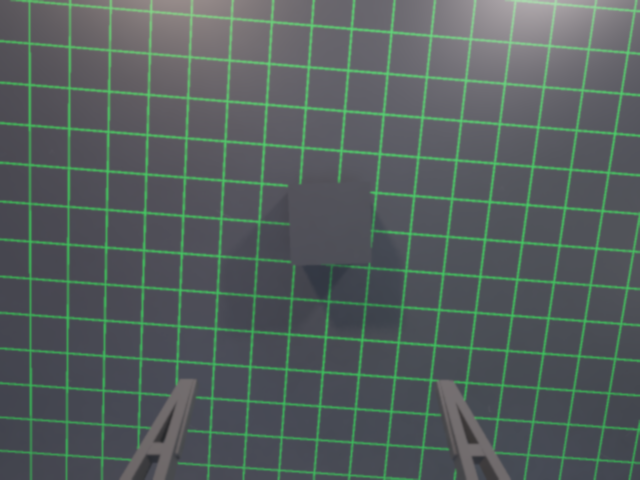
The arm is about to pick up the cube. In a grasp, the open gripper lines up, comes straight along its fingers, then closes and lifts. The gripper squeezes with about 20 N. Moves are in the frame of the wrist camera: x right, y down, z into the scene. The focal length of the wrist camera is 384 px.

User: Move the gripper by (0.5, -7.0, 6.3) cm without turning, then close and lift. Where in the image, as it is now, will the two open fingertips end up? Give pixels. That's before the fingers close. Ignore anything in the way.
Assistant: (248, 197) and (408, 199)

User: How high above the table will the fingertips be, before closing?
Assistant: 2.3 cm

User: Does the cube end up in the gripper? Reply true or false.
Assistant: true

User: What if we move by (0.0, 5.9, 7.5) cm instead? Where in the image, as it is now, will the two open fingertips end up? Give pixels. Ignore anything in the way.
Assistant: (242, 440) and (393, 441)

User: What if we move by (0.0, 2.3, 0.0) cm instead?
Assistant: (198, 449) and (434, 450)

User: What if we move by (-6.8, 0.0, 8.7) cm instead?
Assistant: (127, 325) and (270, 326)

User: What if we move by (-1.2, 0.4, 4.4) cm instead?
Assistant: (202, 354) and (379, 355)

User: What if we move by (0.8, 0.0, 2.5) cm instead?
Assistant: (238, 358) and (436, 360)

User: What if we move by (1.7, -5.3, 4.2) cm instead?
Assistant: (265, 230) and (444, 231)
